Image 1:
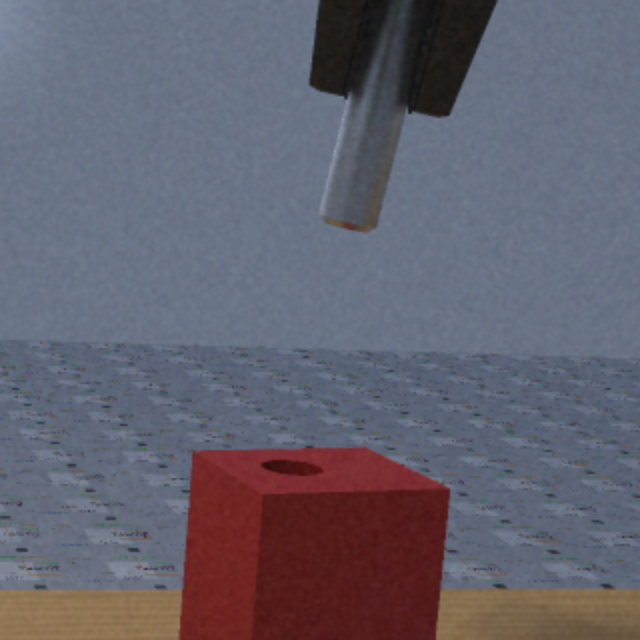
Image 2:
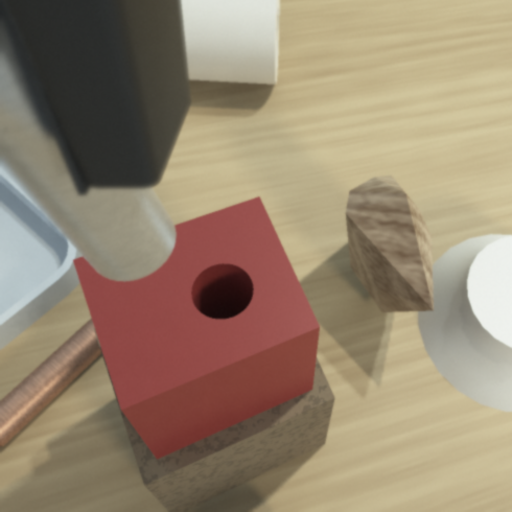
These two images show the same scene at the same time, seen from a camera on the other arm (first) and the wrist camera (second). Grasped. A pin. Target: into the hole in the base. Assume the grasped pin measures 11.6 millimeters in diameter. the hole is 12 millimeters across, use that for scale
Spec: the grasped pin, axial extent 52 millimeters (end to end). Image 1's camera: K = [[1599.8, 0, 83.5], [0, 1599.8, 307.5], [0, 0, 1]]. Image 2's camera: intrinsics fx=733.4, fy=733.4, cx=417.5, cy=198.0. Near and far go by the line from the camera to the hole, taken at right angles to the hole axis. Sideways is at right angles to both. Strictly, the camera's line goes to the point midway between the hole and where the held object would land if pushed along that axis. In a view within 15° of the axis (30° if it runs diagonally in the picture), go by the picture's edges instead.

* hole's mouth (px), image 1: (292, 467)
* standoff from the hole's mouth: 45.6 mm
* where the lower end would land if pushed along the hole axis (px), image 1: (326, 455)
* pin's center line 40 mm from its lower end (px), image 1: (396, 24)
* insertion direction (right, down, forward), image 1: [-0.06, 0.99, 0.14]
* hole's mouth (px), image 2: (222, 290)
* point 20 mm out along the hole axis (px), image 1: (300, 365)

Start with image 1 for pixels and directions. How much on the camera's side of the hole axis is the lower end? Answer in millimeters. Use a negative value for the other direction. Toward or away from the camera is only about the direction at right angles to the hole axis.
-13.6

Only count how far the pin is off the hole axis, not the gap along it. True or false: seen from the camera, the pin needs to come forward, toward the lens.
True
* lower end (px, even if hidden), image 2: (135, 245)
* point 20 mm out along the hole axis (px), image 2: (214, 245)
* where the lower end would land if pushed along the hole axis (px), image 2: (177, 355)
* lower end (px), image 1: (346, 227)
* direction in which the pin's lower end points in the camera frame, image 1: [-0.22, 0.96, 0.15]
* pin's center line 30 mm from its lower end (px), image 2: (34, 112)

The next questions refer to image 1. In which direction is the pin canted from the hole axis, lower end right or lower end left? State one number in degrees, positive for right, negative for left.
-9

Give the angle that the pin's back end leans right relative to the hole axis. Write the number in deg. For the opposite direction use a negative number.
+9
